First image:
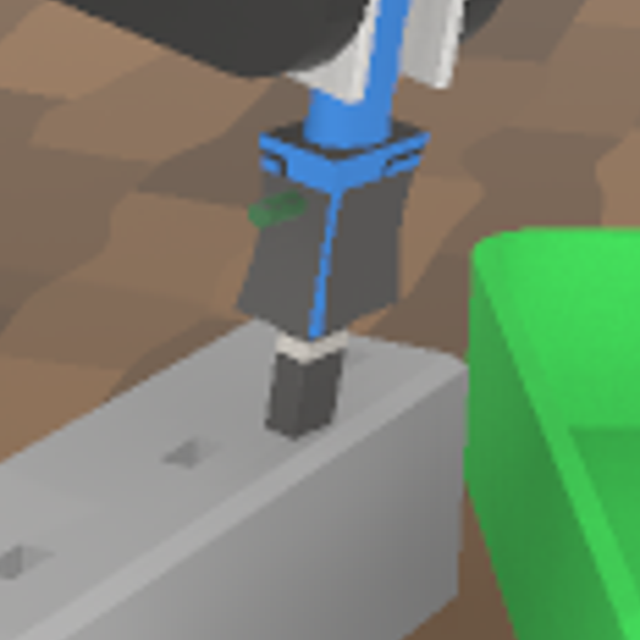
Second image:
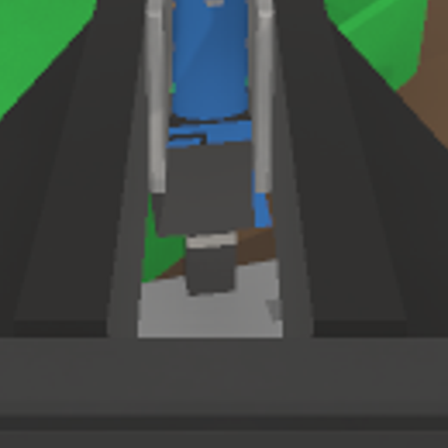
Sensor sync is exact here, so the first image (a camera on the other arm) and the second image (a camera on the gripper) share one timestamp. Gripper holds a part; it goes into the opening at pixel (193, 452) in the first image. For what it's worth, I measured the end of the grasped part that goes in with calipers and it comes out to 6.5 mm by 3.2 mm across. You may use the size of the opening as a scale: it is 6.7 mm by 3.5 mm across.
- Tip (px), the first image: [299, 425]
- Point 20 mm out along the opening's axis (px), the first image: [194, 233]
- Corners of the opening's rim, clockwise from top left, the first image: [157, 460], [195, 437], [228, 444], [191, 467]
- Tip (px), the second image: [210, 286]
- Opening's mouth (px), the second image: [292, 306]
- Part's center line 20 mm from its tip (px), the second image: [210, 157]
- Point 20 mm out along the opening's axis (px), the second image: [305, 190]
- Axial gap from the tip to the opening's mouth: 0.4 mm
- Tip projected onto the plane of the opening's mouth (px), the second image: [210, 288]
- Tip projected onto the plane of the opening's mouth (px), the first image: [298, 430]
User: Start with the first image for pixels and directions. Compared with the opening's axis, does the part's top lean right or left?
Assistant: Right
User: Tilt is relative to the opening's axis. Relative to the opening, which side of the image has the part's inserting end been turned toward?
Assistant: Left
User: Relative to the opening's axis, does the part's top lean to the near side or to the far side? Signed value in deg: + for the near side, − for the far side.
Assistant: 3
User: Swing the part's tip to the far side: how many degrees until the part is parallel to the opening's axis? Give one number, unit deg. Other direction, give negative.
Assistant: -3
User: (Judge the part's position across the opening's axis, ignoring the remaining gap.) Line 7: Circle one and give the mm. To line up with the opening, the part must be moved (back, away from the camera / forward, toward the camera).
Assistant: Forward, toward the camera, 6.3 mm
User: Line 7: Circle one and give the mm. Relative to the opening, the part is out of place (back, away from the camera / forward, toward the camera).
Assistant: Back, away from the camera, 6.3 mm
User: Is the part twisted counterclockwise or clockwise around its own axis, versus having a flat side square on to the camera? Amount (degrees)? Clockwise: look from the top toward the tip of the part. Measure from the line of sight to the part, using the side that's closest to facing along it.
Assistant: Hard to tell from this view: probably between 38° clockwise and 2° clockwise. A closer look or another angle would help.
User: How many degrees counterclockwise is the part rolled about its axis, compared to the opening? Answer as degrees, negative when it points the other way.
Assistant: -6
